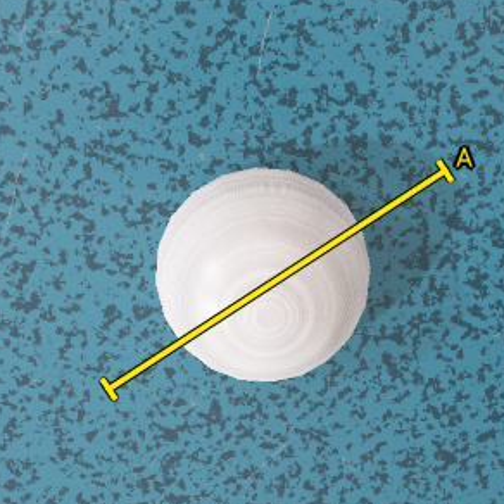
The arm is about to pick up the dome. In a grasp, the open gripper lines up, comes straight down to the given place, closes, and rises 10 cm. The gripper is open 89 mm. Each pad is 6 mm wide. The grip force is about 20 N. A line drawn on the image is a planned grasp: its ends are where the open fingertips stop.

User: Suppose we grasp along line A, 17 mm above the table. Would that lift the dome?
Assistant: No
